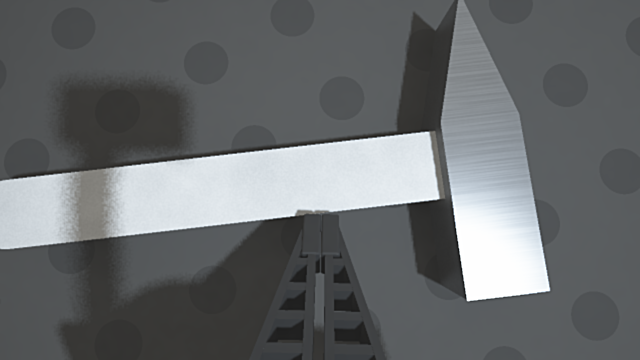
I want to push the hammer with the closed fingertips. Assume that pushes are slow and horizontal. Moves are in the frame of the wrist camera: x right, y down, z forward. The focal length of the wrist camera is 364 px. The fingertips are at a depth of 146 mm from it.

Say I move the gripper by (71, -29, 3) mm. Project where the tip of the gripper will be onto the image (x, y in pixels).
(496, 152)

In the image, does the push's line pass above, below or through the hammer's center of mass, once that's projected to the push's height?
Through it

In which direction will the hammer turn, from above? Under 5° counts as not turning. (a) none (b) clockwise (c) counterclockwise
a

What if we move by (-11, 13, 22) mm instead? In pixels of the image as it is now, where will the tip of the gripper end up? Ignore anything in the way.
(297, 247)

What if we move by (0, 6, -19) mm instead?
(321, 248)
